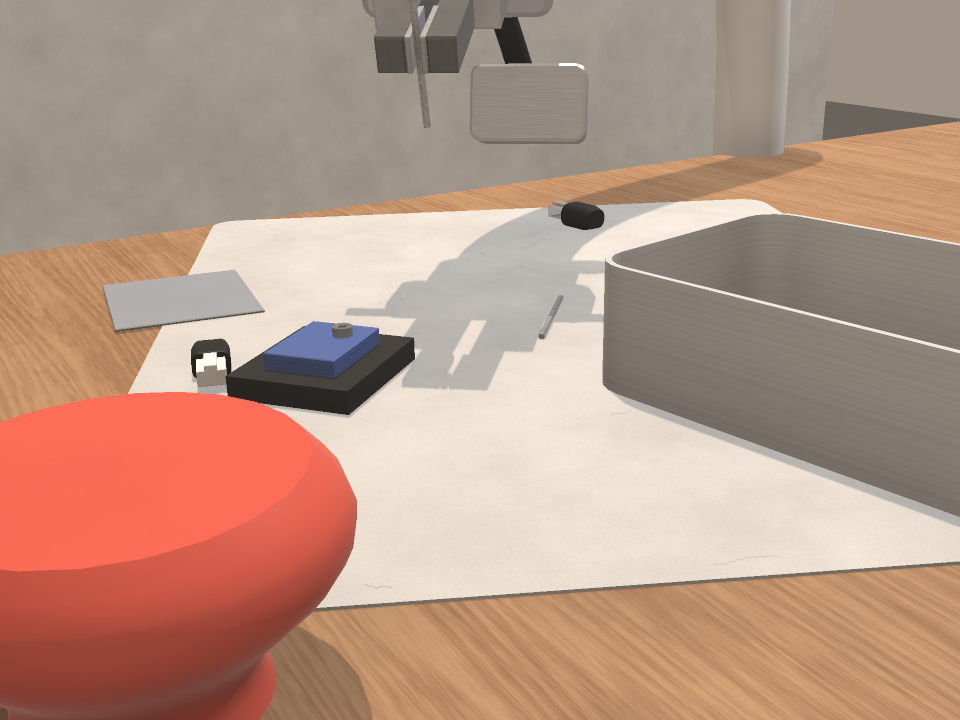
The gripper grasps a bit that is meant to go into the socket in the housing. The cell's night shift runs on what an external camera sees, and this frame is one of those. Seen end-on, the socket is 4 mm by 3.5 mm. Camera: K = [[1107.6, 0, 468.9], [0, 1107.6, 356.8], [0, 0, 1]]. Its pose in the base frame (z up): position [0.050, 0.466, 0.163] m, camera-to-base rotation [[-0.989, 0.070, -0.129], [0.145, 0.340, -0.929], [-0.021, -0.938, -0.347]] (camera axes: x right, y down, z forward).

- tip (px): (427, 127)
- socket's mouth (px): (342, 325)
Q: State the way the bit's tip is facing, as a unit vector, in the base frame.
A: [-0.08, 0.04, -1.00]
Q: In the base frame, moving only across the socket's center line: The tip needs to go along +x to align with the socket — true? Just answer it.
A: yes
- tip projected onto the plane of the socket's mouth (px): (433, 307)
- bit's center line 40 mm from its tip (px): (415, 23)
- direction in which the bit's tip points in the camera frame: [0.11, 0.94, 0.32]
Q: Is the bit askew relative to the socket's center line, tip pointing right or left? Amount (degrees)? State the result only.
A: right, 5°
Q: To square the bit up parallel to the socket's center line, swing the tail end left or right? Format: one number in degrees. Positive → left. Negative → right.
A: -5
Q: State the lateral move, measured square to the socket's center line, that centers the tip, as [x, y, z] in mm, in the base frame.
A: [39.2, 16.1, 0.0]
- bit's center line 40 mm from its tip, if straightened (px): (423, 23)
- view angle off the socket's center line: 72°
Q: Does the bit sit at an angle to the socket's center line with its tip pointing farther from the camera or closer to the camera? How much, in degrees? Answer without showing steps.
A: closer, 2°
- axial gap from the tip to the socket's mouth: 75.8 mm
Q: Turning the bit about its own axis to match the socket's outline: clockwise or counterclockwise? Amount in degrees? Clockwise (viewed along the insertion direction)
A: Can't tell exactly from this view: probably between 52° clockwise and 8° counterclockwise. A closer look or another angle would help.
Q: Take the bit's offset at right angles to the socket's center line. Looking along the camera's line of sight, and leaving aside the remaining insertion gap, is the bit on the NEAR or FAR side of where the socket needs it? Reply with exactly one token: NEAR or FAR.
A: FAR
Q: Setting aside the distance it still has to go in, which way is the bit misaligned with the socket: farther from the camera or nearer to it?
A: Farther
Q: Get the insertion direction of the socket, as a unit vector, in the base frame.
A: [0.00, 0.00, -1.00]
